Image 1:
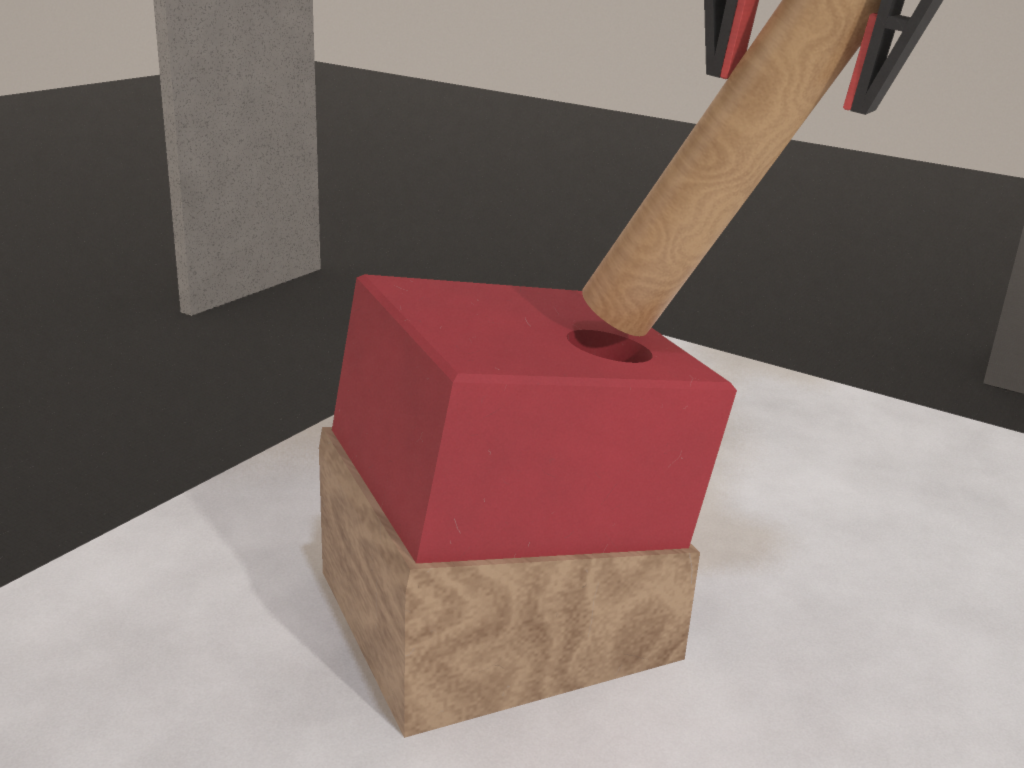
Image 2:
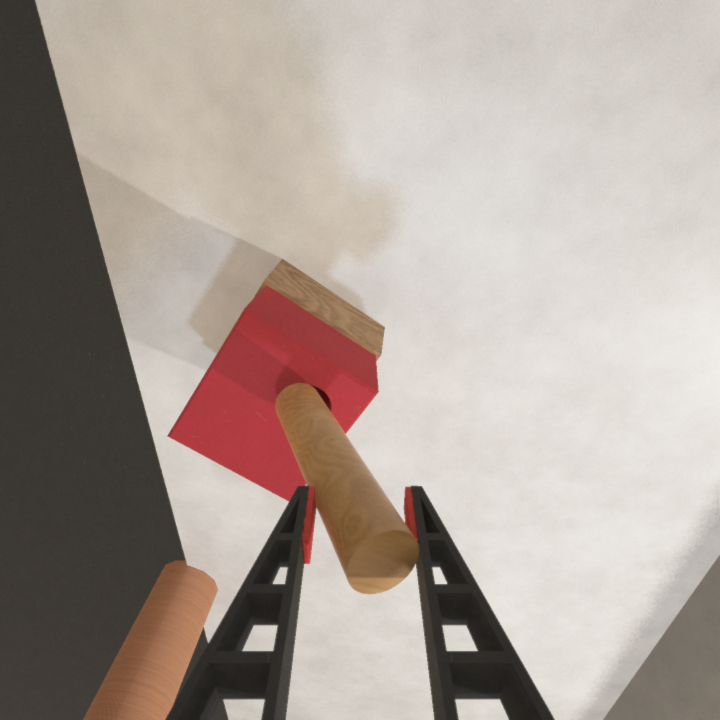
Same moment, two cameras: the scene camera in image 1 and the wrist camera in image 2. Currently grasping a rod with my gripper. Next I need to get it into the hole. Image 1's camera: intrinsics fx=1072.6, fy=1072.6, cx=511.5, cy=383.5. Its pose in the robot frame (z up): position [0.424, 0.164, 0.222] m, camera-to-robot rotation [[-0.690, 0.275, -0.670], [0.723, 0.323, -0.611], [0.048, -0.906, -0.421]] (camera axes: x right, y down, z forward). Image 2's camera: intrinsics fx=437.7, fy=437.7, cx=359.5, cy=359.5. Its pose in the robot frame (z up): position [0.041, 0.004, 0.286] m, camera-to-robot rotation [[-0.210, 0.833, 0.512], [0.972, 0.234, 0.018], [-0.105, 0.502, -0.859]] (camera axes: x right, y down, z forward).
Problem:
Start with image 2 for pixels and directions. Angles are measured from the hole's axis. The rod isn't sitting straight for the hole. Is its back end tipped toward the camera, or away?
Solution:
Toward
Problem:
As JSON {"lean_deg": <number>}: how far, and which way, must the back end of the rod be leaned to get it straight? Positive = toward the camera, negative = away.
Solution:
{"lean_deg": -7}
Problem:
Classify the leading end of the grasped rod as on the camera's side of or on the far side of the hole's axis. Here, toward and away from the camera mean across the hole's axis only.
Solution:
camera's side
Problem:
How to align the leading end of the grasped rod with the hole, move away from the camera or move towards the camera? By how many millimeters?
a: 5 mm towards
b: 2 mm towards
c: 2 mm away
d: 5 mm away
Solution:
d
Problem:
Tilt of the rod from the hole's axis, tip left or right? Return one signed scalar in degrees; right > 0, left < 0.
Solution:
-20
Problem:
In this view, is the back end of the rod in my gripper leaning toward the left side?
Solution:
No
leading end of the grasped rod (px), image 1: [615, 310]
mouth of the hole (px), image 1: [609, 345]
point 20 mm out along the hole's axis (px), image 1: [626, 281]
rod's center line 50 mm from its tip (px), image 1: [713, 173]
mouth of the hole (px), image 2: [307, 406]
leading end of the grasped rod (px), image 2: [297, 404]
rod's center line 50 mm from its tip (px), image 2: [325, 455]
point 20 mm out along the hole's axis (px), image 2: [302, 425]
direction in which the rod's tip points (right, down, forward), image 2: [-0.36, -0.34, 0.87]
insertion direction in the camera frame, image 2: [0.01, -0.37, 0.93]
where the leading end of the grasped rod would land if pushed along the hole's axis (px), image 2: [300, 396]
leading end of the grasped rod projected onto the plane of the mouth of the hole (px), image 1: [608, 338]
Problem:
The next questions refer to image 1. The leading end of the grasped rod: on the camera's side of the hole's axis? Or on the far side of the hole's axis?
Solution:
far side
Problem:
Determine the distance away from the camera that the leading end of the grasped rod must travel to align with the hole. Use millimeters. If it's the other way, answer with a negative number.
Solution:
-7
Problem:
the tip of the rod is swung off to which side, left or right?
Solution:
left
